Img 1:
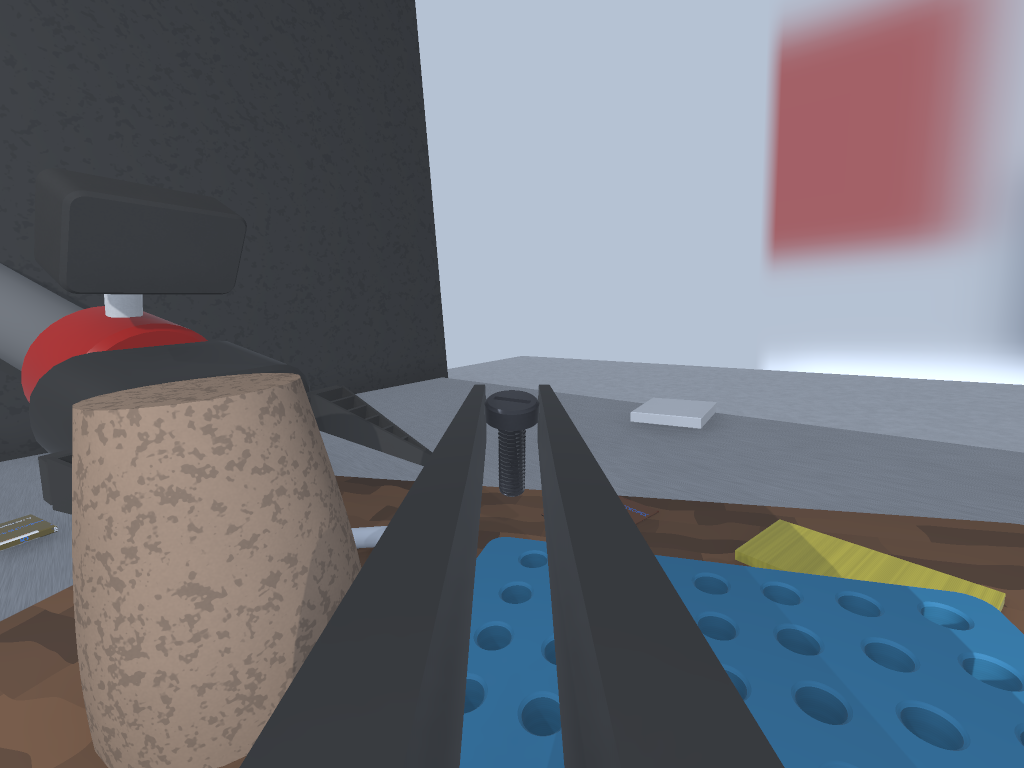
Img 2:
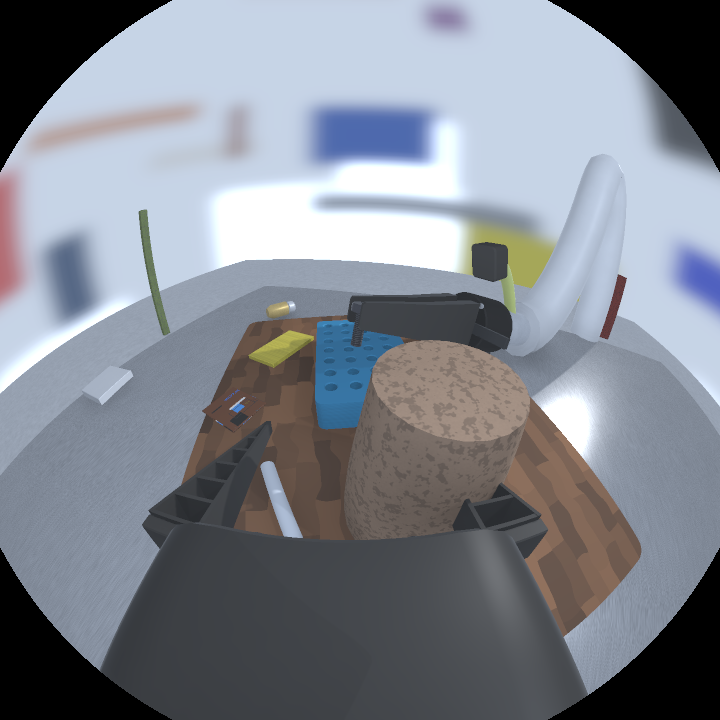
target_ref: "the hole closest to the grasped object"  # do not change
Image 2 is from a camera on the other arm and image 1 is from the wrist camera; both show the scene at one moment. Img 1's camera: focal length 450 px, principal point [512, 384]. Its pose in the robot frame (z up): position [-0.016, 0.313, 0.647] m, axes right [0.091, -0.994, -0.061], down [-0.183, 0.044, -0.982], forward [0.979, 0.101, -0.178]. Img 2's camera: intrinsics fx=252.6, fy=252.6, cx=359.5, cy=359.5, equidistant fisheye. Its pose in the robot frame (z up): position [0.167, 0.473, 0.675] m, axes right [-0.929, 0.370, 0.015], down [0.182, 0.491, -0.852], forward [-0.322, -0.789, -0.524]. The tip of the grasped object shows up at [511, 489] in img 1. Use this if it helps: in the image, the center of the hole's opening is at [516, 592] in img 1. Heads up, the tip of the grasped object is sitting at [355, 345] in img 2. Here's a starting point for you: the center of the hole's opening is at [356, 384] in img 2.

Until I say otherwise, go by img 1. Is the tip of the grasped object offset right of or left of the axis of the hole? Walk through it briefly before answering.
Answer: Leading end at [511, 489], hole at [516, 592]
Gap along the axis ≈ 34.3 mm
Pushed straight in, it lands at [518, 592]
Its miss has a component of 2.3 px right
Scale that way ≈ 3.18 px/mm
Offset = 2.3 / 3.18 = 0.7 mm
=> Right

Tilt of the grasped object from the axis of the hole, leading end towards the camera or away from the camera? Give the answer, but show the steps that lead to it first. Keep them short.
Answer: If it were straight, the grasped object would be seen about 67° from end-on
It's seen about 54° from end-on
Its tail end leans 67 - 54 = 13° towards the camera, so its leading end points away from the camera
=> Away

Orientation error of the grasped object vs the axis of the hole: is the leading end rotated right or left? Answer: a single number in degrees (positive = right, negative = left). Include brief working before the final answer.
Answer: Leading end at [511, 489]
20 mm back along its center line: [511, 430]
If it were straight, that would be at [507, 425]
The difference has a component of 3.7 px right
At about 3.47 px/mm, that's 3.7 / 3.47 = 1.1 mm
Its tail end leans asin(1.1 / 20) = 3° that way, so its leading end points left
=> -3
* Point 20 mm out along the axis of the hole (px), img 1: [512, 533]
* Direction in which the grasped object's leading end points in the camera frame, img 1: [0.00, 0.92, 0.39]
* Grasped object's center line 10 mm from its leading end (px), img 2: [358, 331]
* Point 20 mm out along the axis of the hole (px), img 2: [356, 362]
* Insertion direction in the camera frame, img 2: [-0.01, 0.85, 0.52]
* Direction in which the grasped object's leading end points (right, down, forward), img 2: [-0.18, 0.91, 0.38]
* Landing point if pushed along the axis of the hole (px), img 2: [355, 384]
